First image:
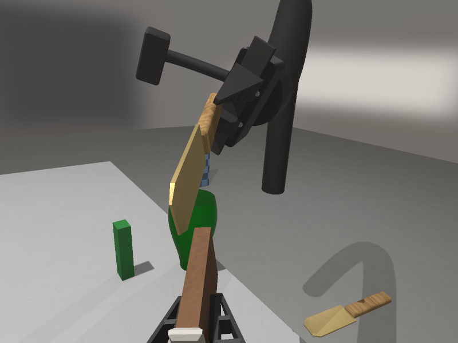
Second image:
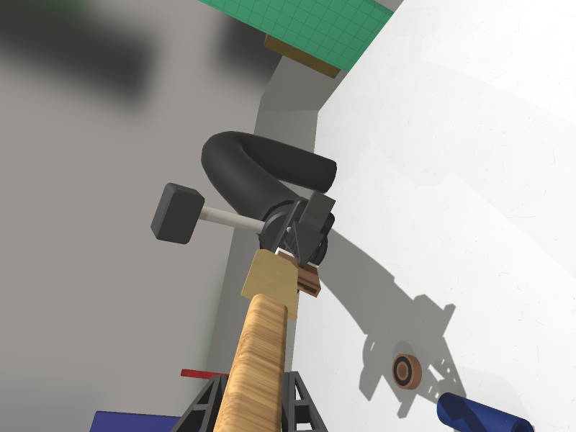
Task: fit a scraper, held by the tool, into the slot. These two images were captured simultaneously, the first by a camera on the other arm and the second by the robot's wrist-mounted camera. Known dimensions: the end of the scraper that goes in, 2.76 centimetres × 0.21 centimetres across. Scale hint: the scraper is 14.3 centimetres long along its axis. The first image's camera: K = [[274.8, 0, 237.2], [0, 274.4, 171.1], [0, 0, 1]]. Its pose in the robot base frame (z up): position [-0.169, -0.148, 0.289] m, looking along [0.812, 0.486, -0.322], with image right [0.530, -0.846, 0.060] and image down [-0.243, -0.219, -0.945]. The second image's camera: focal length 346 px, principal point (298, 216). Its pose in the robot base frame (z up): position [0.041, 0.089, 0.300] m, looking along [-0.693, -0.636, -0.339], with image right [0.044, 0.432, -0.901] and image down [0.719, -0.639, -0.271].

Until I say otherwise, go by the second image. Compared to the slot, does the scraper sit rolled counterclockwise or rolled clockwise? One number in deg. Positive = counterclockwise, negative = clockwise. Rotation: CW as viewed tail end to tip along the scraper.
-2
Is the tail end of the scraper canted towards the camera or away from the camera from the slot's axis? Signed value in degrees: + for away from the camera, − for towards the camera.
+3
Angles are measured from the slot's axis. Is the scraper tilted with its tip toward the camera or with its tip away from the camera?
It's tilted 3° with its tip toward the camera.
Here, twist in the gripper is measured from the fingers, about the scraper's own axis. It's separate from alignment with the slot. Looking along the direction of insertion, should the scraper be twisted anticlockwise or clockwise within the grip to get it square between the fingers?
anticlockwise
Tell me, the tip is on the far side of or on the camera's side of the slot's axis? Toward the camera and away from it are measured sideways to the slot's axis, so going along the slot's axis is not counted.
Camera's side
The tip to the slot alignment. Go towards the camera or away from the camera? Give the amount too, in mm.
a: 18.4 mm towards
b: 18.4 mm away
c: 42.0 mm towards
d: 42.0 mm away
b
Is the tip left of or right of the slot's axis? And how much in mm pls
Left, 12.9 mm
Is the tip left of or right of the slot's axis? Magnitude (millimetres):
Left, 12.9 mm
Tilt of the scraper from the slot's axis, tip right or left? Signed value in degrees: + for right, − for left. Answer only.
+1
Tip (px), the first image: (174, 220)
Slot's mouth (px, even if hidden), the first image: (207, 252)
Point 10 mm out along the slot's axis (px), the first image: (209, 236)
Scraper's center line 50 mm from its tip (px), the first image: (196, 158)
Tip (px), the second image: (277, 256)
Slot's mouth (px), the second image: (296, 283)
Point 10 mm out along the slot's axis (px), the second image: (296, 289)
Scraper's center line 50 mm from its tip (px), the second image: (271, 289)
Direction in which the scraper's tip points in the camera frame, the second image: [0.00, -0.23, 0.97]
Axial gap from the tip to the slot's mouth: 1.3 mm
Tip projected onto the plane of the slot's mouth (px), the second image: (277, 255)
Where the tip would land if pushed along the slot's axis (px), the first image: (174, 222)
